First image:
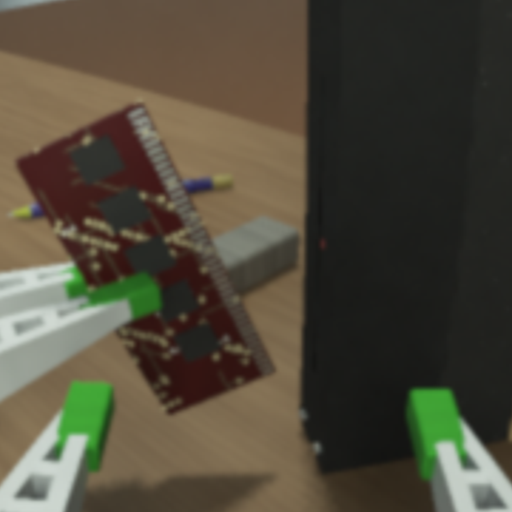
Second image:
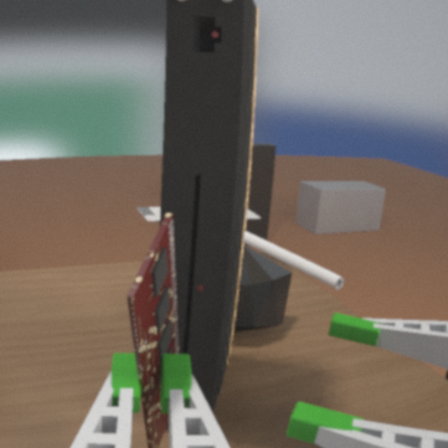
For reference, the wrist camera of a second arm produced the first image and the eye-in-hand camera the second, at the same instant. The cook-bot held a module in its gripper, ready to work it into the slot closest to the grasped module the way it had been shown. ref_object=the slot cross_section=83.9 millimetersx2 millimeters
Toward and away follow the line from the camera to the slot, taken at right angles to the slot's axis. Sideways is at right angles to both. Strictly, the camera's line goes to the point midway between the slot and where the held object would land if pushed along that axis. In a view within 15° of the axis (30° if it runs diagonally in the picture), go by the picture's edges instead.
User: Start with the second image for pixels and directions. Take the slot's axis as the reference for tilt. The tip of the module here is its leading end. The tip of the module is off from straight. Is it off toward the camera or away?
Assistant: toward
